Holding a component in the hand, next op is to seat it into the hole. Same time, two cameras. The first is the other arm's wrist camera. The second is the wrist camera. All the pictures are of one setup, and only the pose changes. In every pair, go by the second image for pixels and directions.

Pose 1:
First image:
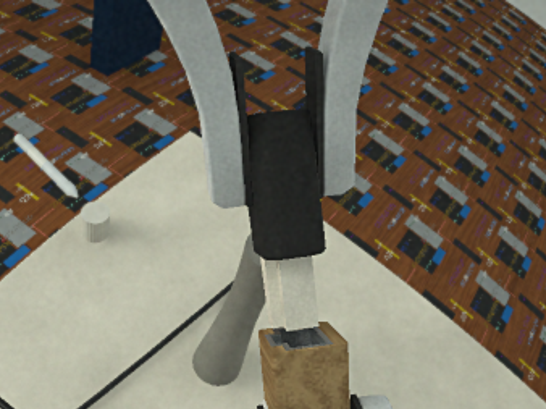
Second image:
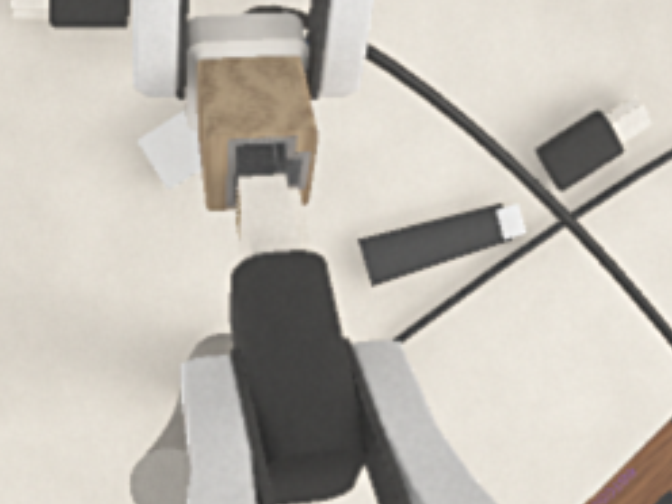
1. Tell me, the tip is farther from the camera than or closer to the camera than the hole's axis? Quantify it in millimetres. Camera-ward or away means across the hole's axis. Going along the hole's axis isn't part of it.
Farther, 4.1 mm
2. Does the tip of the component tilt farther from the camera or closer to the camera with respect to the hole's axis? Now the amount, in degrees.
Closer, 2 degrees
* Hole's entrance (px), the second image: [260, 172]

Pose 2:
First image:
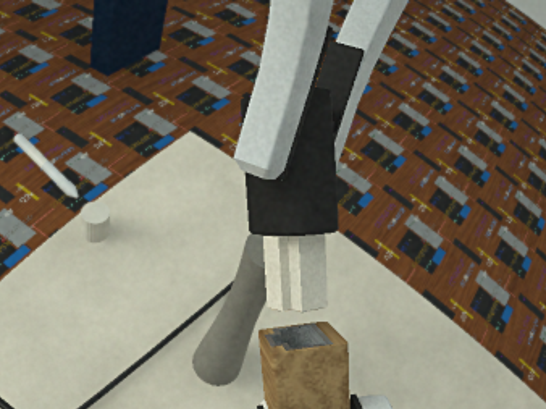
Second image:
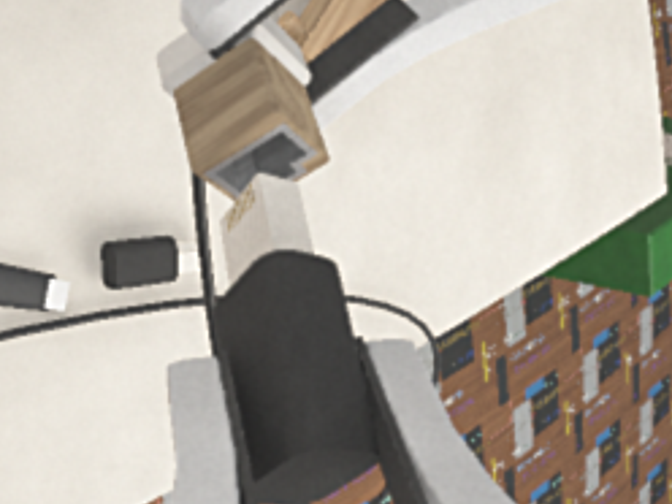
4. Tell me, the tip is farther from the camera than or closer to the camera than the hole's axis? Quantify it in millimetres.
Farther, 0.9 mm
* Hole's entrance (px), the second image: [261, 163]

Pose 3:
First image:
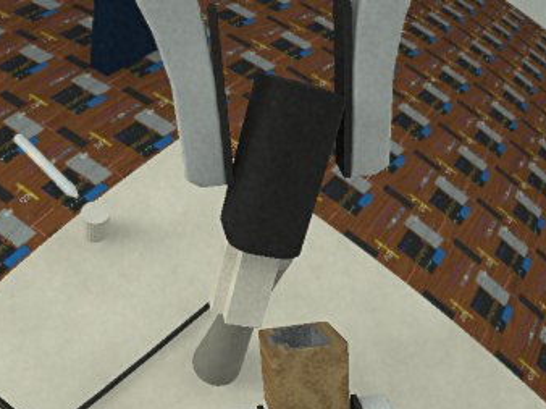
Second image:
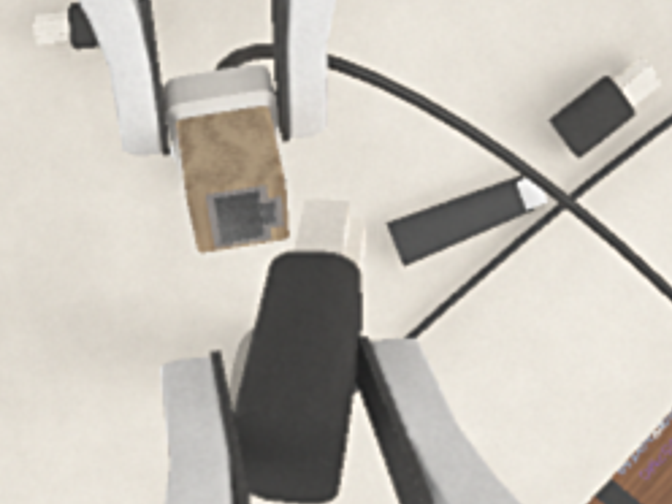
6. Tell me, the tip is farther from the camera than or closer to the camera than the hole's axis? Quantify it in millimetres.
Closer, 3.8 mm
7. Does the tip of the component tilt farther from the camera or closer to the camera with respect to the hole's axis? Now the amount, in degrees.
Farther, 16 degrees
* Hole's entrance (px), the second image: [239, 217]

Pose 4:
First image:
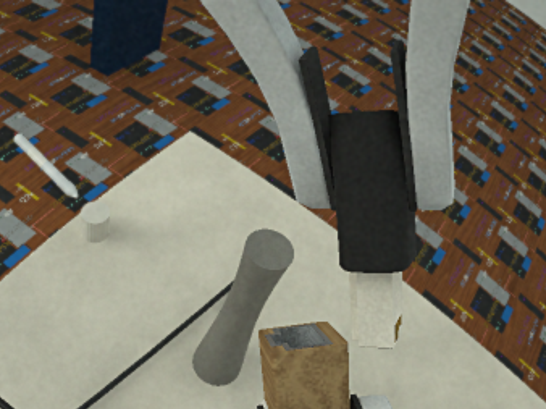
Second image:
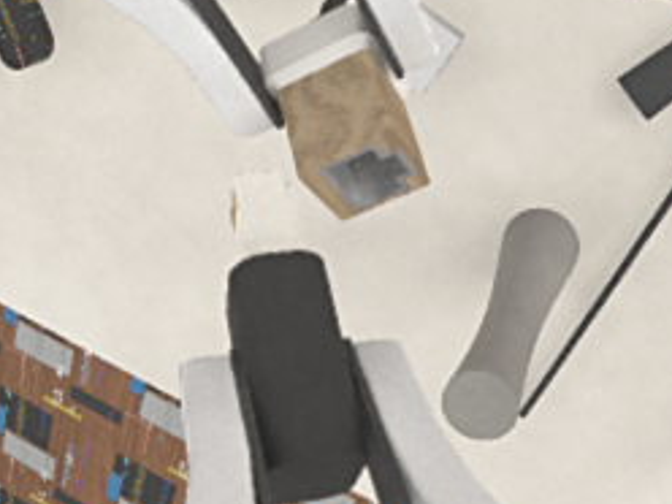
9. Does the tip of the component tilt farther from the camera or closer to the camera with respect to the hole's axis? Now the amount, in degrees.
Farther, 1 degree
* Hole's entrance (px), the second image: [366, 179]

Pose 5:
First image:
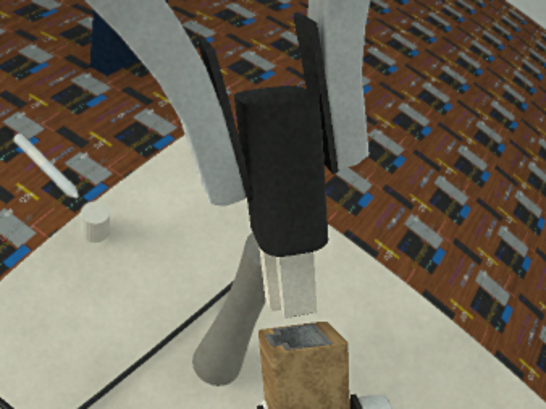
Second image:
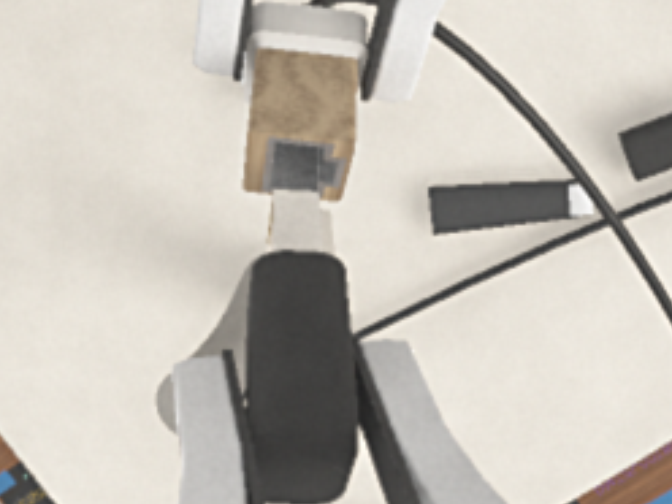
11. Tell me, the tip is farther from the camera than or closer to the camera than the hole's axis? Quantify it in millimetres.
Farther, 4.1 mm
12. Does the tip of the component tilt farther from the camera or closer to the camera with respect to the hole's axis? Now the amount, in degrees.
Farther, 16 degrees
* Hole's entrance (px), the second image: [296, 168]
